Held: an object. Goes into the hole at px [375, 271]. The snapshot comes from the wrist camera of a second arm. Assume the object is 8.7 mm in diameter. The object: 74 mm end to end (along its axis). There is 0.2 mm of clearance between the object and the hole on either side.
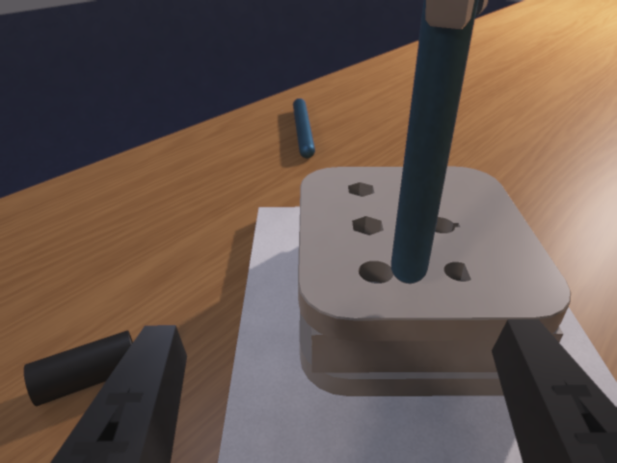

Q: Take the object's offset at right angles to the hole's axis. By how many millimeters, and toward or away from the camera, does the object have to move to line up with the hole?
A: 6.7 mm away from the camera.
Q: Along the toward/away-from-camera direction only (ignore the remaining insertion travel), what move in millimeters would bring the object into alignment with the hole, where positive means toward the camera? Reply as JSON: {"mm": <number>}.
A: {"mm": -6.7}
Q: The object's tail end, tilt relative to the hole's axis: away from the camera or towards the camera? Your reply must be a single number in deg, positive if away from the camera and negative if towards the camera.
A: 0
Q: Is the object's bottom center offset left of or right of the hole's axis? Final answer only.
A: Right
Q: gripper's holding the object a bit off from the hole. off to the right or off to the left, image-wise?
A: to the right
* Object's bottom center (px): [407, 278]
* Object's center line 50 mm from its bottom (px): [440, 66]
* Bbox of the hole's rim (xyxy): [358, 260, 393, 283]
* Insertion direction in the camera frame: [0.01, 0.81, 0.58]
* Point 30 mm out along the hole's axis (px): [386, 169]
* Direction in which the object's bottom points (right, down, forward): [0.01, 0.81, 0.58]
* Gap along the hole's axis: 4.9 mm
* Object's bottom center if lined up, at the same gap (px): [377, 257]
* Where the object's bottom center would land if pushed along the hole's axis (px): [404, 293]
